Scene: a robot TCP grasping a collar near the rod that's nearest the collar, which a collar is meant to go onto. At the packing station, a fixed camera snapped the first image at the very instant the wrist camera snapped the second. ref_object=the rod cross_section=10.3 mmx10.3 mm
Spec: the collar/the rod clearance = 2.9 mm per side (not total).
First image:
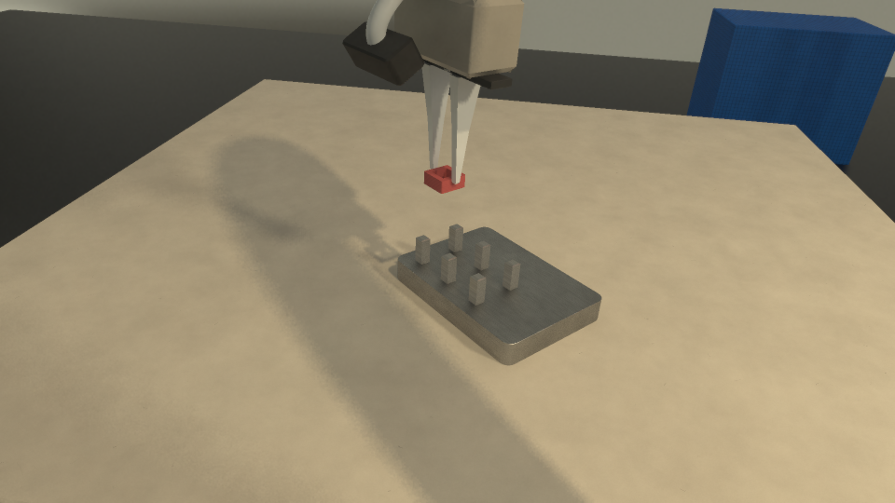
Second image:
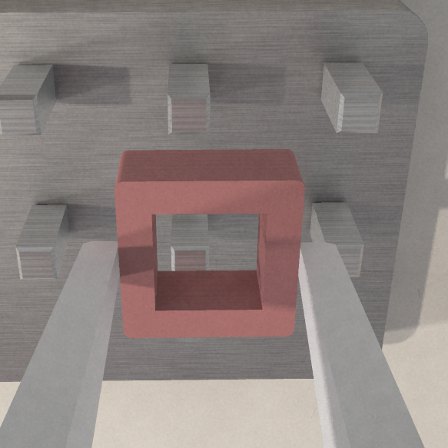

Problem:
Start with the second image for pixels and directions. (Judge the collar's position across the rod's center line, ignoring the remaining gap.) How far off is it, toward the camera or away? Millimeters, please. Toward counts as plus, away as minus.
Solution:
+7.5 mm
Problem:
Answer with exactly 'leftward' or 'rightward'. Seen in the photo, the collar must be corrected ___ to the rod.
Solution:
leftward
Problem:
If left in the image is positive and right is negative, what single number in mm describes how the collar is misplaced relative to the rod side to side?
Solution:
-2.9 mm
